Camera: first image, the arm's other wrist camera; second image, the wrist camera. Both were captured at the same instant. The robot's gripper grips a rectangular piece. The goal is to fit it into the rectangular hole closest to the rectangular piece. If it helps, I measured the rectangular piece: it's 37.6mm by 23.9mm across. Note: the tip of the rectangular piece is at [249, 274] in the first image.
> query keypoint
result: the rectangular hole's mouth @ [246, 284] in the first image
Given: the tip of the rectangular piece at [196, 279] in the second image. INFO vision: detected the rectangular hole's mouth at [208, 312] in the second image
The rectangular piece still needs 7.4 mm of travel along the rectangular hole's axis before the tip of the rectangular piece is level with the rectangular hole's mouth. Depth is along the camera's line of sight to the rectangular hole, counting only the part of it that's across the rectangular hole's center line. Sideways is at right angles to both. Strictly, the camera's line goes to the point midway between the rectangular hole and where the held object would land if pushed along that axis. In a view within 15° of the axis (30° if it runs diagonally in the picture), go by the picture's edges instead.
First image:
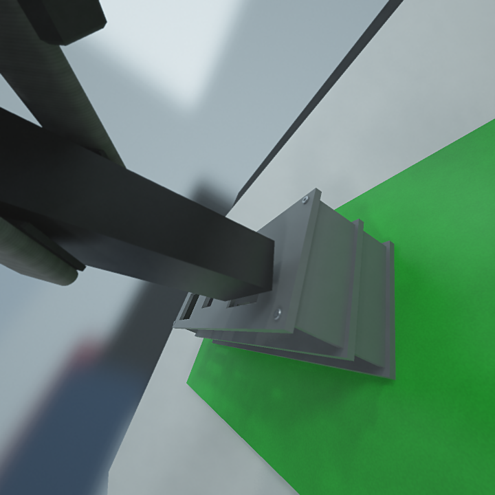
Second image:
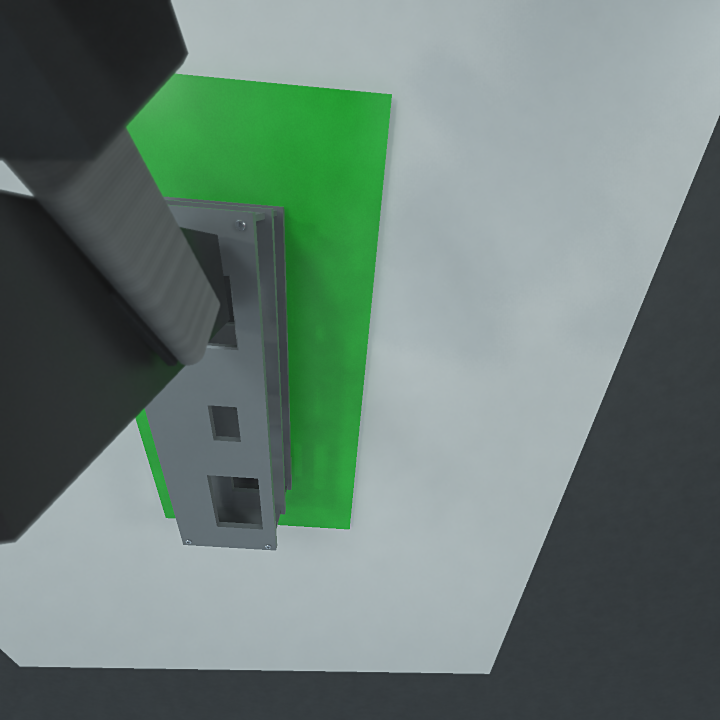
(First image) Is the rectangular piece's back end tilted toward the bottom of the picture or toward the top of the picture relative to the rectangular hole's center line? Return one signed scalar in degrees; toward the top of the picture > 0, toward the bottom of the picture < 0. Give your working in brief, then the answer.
Tip at [249, 274]
50 mm back along its center line: [150, 238]
If it were straight, that would be at [156, 225]
The difference has a component of 14.0 px toward the bottom of the picture
At about 2.4 px/mm, that's 14.0 / 2.4 = 5.8 mm
Its back end leans asin(5.8 / 50) = 7° that way, so its tip points toward the top of the picture
Answer: -7
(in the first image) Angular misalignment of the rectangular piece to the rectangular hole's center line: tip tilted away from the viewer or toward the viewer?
Away
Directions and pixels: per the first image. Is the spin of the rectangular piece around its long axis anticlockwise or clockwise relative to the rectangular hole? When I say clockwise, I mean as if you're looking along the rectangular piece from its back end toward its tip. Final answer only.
Anticlockwise
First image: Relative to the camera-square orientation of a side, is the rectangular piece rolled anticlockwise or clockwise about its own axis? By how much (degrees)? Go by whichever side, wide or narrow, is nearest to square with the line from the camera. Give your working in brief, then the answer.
Across its tip, its midline runs from [247, 294] to [251, 255]
Square to the camera, that would run from [242, 294] to [256, 254]
So it's rolled about 24° anticlockwise
Answer: Anticlockwise, 24°
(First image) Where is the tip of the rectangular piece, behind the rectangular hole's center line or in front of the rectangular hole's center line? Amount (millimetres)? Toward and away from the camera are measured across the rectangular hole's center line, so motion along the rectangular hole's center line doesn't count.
In front, 17.5 mm
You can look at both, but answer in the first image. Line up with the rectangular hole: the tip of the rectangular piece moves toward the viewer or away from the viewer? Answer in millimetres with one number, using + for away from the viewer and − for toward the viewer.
17.5
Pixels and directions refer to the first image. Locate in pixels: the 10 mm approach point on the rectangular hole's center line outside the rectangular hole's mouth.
[231, 277]
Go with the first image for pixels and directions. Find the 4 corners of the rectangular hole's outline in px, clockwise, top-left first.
[239, 273], [268, 259], [255, 301], [227, 307]
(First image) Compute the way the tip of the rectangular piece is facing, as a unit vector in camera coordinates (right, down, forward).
[0.79, 0.35, 0.50]
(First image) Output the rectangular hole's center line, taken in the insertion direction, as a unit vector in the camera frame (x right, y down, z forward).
[0.84, 0.47, 0.28]
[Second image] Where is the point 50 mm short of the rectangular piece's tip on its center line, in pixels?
[149, 292]
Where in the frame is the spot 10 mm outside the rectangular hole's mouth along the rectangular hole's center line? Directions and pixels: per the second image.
[199, 319]
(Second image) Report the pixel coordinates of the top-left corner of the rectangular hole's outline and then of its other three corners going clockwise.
[177, 272], [228, 276], [236, 348], [190, 345]
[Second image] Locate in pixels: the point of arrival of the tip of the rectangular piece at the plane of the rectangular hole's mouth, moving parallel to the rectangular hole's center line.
[204, 275]
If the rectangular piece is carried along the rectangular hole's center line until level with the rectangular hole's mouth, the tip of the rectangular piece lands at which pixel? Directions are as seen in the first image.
[261, 280]
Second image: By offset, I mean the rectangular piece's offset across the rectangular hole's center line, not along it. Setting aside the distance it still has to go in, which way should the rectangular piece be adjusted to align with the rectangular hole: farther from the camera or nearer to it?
Farther
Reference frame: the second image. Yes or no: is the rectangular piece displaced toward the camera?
Yes
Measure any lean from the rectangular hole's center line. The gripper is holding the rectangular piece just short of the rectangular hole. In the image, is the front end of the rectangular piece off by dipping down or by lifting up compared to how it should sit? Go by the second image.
down
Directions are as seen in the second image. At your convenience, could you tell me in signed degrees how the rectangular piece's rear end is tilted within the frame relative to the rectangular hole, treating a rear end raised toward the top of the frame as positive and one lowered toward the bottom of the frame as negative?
+2°
